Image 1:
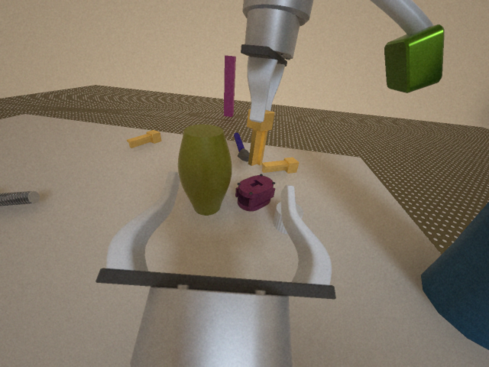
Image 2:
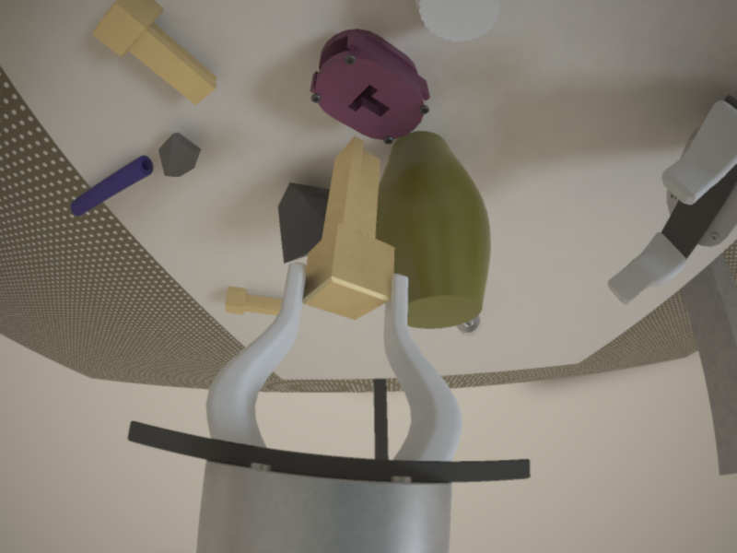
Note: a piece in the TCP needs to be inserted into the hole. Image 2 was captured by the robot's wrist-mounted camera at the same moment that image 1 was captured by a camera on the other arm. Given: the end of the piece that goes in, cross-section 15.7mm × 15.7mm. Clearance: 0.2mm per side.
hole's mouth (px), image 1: (255, 183)
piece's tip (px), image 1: (253, 163)
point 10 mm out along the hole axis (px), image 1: (256, 177)
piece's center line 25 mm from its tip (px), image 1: (256, 146)
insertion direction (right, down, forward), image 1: [-0.07, 0.83, 0.56]
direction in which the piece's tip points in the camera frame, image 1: [-0.11, 0.86, 0.50]
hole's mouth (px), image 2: (372, 104)
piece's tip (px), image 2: (360, 155)
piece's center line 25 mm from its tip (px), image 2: (355, 199)
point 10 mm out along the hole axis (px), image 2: (372, 117)
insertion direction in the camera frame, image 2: [-0.01, -0.88, 0.47]
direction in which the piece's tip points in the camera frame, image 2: [0.06, -0.87, 0.49]
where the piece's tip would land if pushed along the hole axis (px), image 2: (360, 115)
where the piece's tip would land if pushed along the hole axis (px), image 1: (251, 181)

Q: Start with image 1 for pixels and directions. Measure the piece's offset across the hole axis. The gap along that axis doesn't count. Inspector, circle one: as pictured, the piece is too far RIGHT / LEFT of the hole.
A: Left

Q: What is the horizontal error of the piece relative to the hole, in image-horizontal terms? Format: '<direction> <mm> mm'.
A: left 6.0 mm

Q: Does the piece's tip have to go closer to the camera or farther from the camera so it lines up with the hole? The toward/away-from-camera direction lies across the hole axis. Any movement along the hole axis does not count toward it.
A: closer

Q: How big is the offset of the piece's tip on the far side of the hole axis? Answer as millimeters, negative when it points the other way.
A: 6.0

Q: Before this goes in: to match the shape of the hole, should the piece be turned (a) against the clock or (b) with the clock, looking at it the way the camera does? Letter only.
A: b

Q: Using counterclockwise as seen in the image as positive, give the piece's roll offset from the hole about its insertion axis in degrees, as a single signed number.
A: 5.4

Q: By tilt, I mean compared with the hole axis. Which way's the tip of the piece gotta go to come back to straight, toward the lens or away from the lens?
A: Away

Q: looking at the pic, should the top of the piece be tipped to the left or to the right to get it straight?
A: left

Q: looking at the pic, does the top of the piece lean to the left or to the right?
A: right

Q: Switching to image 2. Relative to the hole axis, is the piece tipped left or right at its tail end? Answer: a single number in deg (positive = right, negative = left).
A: -4.3
